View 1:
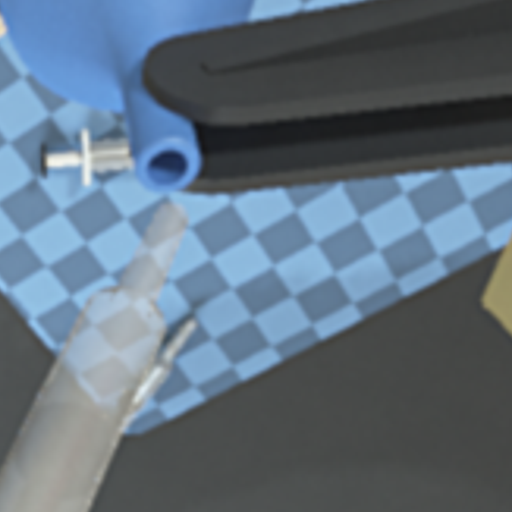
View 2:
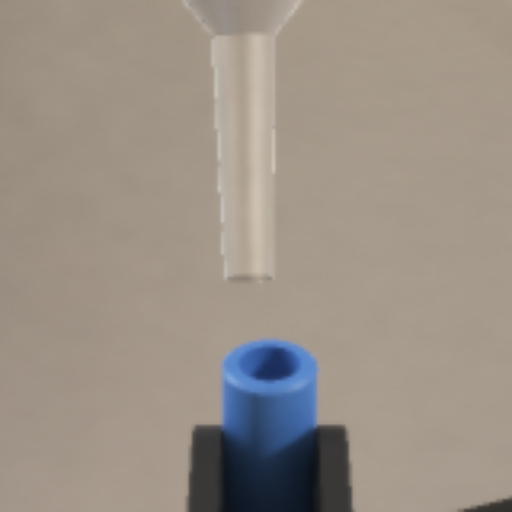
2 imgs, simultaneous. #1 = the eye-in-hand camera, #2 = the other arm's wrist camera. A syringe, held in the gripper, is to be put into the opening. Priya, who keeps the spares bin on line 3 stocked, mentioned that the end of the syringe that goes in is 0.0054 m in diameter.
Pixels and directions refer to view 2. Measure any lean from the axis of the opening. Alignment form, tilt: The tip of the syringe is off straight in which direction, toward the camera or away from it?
The tip is off straight by 22° toward the camera.
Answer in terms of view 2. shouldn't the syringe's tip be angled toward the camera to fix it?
no
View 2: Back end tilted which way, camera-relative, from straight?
Away from the camera.
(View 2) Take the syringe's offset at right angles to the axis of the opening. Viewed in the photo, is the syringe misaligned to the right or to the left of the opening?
Left
